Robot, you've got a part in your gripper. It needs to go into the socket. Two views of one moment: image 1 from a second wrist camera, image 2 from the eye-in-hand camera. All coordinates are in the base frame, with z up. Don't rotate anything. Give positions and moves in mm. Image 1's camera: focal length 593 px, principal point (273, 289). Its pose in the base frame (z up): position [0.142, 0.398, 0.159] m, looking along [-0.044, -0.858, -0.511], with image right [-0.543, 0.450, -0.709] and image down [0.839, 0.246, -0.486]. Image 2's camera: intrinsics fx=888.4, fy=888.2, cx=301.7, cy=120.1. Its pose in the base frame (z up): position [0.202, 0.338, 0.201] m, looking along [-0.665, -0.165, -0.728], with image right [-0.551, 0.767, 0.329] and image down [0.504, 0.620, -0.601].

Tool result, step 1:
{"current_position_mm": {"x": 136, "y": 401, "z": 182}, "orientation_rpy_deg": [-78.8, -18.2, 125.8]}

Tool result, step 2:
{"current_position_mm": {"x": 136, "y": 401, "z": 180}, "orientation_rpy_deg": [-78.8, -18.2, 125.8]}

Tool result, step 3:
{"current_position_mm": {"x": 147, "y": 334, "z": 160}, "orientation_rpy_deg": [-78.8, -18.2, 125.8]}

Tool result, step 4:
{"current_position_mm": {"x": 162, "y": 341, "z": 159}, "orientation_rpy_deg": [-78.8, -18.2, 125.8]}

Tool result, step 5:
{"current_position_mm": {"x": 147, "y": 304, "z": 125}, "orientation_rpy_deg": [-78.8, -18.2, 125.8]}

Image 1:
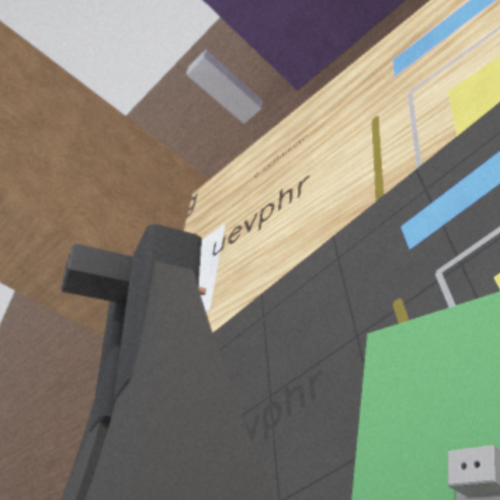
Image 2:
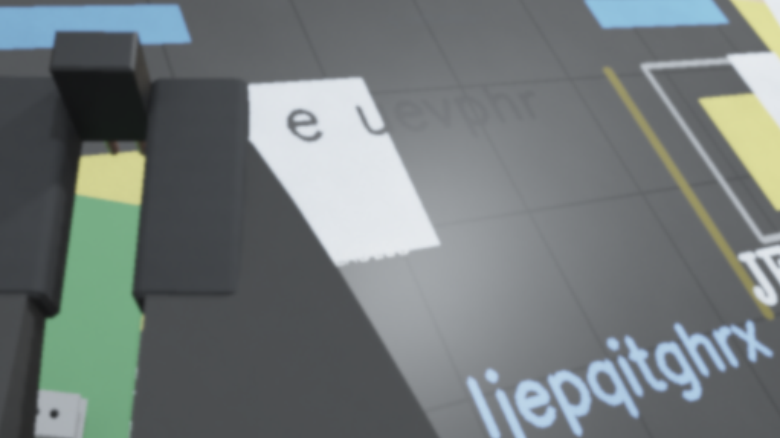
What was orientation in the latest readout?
[-78.8, -18.2, 125.8]

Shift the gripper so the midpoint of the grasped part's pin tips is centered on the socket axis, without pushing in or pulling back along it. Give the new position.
{"x": 147, "y": 304, "z": 125}

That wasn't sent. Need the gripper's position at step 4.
{"x": 162, "y": 341, "z": 159}

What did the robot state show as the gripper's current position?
{"x": 147, "y": 304, "z": 125}

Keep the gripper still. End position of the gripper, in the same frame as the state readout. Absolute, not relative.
{"x": 147, "y": 304, "z": 125}
